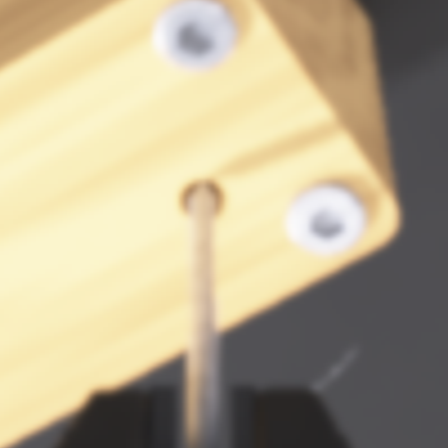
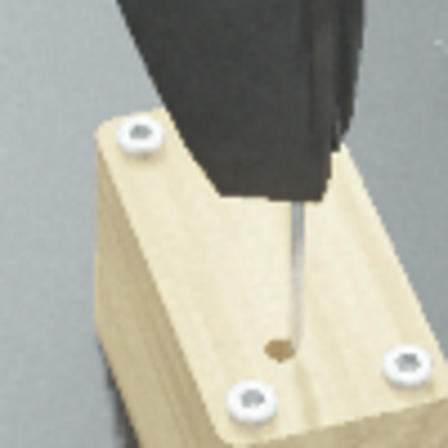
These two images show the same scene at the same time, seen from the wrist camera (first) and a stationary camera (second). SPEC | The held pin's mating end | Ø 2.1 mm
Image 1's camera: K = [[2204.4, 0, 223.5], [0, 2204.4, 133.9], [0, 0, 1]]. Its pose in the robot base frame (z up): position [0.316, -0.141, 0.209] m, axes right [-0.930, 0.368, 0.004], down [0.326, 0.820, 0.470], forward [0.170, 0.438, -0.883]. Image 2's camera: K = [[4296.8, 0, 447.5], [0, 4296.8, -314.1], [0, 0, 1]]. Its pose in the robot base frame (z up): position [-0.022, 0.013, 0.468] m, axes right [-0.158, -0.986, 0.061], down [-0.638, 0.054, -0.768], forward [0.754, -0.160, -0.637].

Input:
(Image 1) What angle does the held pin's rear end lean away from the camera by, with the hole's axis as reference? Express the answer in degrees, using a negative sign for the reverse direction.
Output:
+2
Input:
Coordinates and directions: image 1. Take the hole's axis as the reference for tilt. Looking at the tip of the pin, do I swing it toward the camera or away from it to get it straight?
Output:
Away
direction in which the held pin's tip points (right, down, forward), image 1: [-0.01, -0.50, 0.87]
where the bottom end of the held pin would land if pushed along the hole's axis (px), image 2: [296, 353]
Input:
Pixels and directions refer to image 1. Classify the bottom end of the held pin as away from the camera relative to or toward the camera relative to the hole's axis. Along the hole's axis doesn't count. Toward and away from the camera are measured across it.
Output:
toward
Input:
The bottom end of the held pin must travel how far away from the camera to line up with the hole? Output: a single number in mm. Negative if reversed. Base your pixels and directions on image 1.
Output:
+2.0
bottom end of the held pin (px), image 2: [296, 352]
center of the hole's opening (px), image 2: [281, 349]
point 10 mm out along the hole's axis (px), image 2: [283, 298]
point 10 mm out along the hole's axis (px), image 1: [202, 259]
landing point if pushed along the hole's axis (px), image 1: [203, 180]
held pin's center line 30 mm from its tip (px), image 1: [202, 384]
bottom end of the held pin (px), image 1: [203, 181]
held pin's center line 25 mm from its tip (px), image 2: [297, 220]
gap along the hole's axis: 0.2 mm
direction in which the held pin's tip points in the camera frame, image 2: [-0.03, 0.77, 0.63]
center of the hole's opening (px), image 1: [202, 200]
